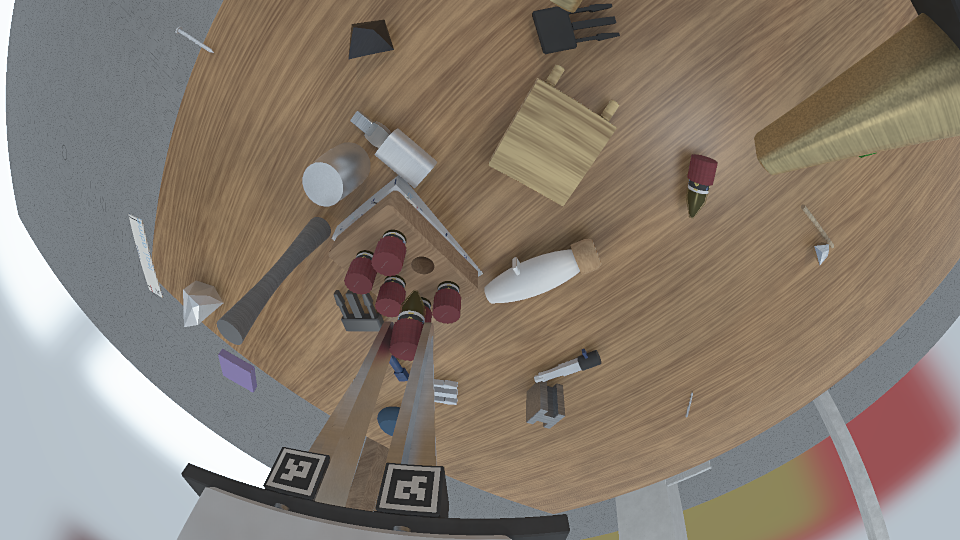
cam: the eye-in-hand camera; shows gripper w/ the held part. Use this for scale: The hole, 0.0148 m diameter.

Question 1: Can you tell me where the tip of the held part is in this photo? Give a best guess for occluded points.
(415, 291)

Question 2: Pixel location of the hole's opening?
(422, 265)

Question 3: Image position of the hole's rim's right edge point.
(434, 267)

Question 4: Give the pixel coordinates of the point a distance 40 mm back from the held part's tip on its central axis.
(406, 351)

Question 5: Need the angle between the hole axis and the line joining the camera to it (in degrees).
42°

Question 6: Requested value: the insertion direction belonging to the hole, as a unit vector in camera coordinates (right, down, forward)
[0.00, -0.66, 0.75]

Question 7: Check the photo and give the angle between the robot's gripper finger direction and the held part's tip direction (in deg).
22°

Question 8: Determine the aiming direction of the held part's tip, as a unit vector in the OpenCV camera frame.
[-0.01, -0.70, 0.72]

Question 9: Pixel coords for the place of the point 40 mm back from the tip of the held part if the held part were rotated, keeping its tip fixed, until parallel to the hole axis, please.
(405, 349)

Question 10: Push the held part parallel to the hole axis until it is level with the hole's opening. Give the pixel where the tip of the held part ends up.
(421, 261)

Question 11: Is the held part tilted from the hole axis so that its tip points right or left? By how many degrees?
Left, 1°

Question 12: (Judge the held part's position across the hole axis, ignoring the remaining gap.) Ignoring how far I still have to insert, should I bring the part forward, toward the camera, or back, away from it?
I should bring it back.

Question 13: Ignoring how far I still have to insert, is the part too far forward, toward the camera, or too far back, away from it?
It's too far forward.

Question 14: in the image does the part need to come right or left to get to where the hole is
right

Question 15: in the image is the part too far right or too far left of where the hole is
too far left

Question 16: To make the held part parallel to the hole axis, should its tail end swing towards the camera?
Yes

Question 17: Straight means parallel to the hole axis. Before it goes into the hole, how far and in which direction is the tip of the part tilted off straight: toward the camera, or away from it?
2° toward the camera

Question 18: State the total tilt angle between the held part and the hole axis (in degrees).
3°
